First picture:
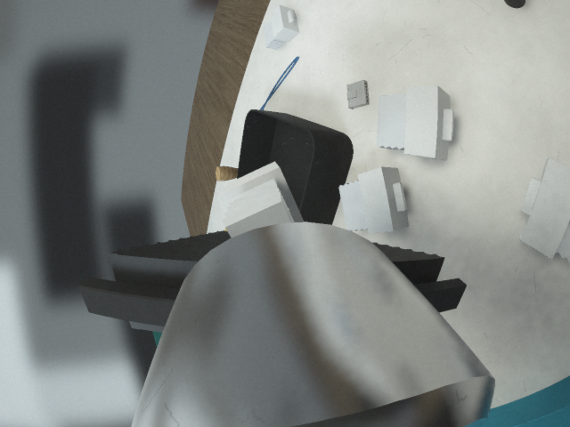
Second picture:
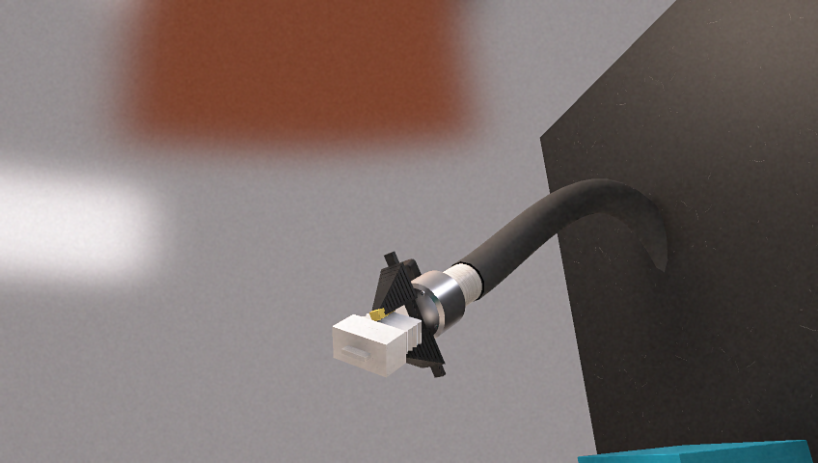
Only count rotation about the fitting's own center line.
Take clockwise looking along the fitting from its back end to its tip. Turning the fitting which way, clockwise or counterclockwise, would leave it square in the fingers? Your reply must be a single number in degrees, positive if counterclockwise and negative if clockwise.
-28
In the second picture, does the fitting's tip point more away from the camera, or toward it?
toward
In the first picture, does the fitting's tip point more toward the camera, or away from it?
away
